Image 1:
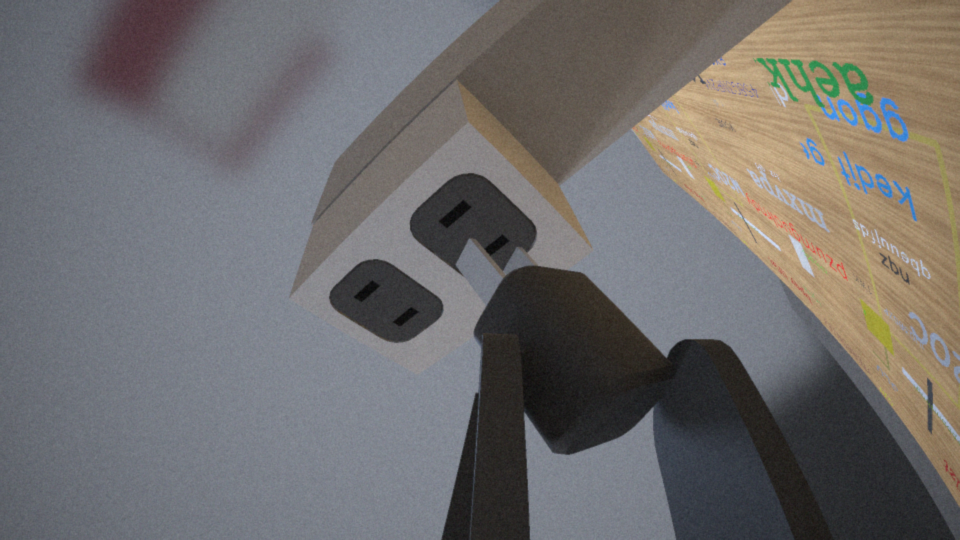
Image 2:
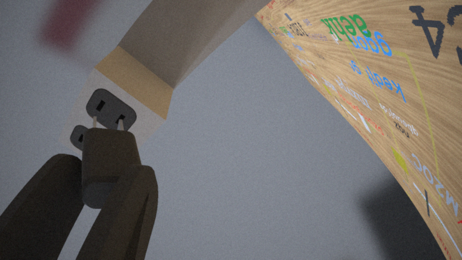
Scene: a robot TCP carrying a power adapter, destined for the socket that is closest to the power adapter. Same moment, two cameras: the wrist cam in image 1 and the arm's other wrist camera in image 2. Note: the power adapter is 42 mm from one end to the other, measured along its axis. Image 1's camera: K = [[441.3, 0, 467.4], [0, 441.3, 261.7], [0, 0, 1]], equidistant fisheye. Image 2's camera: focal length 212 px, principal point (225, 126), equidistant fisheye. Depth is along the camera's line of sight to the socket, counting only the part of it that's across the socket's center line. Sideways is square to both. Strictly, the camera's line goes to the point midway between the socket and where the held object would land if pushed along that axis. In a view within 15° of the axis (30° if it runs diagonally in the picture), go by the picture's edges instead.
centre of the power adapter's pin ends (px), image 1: (489, 254)
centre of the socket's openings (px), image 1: (475, 231)
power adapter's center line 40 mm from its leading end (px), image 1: (614, 405)
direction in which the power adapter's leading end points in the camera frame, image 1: [-0.45, -0.58, 0.67]
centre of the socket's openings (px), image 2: (110, 112)
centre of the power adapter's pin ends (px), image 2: (107, 123)
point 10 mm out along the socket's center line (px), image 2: (103, 124)
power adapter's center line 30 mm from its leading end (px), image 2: (110, 169)
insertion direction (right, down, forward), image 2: [-0.09, -0.61, 0.79]
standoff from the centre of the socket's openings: 0.95 cm
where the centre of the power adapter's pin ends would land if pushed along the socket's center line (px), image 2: (113, 111)
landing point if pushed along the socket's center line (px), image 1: (483, 228)
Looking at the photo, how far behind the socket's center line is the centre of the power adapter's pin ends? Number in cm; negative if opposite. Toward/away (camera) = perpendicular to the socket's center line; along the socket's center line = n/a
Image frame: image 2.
-0.17
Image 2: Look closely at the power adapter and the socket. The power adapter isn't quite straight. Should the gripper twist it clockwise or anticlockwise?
clockwise
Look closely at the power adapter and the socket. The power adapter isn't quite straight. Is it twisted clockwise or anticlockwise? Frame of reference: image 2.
anticlockwise
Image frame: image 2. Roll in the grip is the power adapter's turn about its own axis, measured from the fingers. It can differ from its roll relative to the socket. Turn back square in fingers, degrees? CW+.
-27°
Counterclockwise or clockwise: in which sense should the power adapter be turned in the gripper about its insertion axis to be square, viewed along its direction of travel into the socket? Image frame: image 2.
Counterclockwise
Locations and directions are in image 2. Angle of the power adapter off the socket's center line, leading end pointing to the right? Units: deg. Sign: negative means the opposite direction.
-18
